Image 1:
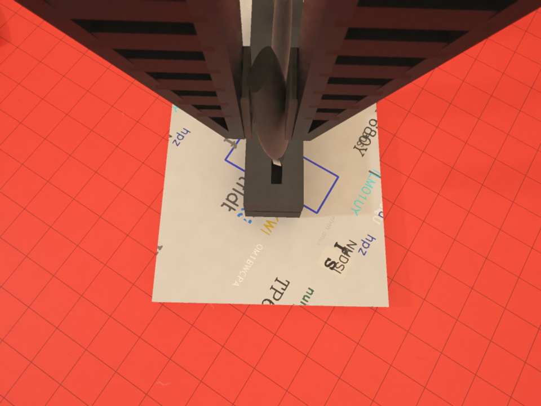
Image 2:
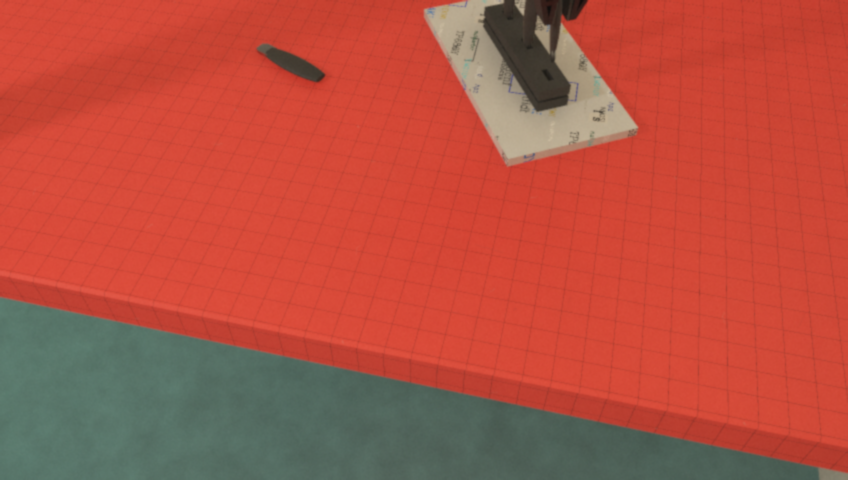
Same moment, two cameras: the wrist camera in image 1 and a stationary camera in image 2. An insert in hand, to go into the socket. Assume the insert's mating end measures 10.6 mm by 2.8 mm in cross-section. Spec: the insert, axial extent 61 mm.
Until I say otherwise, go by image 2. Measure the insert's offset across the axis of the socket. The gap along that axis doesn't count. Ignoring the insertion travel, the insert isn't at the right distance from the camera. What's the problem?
It's too far from the camera.
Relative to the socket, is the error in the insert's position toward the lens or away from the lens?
Away from the lens
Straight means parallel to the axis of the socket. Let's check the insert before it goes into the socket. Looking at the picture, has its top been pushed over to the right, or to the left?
Left
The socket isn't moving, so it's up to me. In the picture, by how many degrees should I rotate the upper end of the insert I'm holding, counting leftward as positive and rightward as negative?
-2°
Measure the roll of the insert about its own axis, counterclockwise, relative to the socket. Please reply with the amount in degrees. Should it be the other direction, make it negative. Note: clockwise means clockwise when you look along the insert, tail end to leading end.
-18
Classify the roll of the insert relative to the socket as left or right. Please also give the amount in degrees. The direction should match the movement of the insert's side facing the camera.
left, 18°
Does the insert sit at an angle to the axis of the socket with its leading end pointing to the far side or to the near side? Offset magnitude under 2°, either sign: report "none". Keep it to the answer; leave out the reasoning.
far side
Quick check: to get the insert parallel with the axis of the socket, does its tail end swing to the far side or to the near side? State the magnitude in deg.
far side, 10°
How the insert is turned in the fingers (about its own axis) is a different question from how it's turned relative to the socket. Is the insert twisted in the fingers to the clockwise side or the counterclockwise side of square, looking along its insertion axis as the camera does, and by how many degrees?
the clockwise side, 18 degrees
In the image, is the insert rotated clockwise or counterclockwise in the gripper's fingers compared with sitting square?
clockwise
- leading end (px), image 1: (283, 153)
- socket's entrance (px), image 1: (276, 169)
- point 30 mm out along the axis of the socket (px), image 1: (279, 134)
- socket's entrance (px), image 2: (547, 74)
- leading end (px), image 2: (551, 58)
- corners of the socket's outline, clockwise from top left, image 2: (541, 70), (547, 68), (554, 79), (548, 80)
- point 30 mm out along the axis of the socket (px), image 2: (553, 38)
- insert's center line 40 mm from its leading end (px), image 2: (556, 14)
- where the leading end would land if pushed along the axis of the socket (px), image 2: (549, 73)
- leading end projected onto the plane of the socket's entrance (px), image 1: (281, 166)
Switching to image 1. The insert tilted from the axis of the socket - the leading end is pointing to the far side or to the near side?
far side
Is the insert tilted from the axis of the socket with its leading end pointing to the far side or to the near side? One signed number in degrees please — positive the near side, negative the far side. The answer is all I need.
-8
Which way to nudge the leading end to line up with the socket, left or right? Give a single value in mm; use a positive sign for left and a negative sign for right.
+1.7
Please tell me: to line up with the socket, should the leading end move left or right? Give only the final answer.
left
